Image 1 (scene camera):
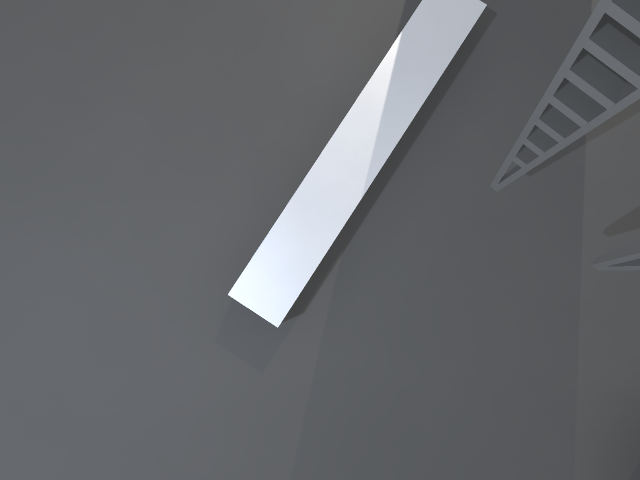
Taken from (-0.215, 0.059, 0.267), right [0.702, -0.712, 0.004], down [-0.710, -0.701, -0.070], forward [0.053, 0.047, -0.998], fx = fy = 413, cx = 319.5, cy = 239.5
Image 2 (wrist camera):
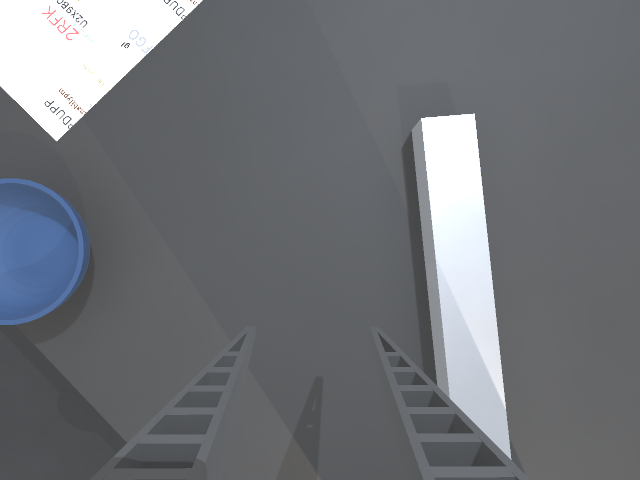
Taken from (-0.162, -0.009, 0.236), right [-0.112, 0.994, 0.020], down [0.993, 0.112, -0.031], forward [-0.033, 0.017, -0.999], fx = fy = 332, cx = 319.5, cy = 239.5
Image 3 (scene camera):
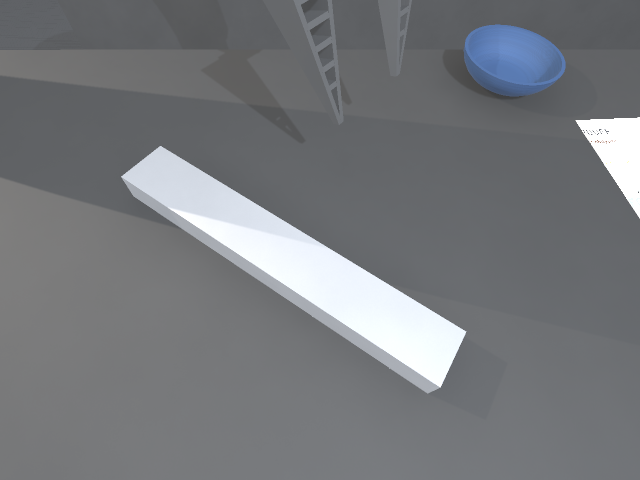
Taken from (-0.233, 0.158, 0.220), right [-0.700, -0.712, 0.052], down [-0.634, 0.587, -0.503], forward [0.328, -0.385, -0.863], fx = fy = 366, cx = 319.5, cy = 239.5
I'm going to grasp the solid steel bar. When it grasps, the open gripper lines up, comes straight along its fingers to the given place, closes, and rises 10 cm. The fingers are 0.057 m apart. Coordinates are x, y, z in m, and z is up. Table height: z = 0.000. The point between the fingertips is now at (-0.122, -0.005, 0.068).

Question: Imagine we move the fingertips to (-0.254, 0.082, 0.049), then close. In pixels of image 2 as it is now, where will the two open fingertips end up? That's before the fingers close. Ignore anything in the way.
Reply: (439, 107) and (537, 108)

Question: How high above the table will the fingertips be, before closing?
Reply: 0.049 m

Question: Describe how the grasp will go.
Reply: The fingers miss it, and close on air.
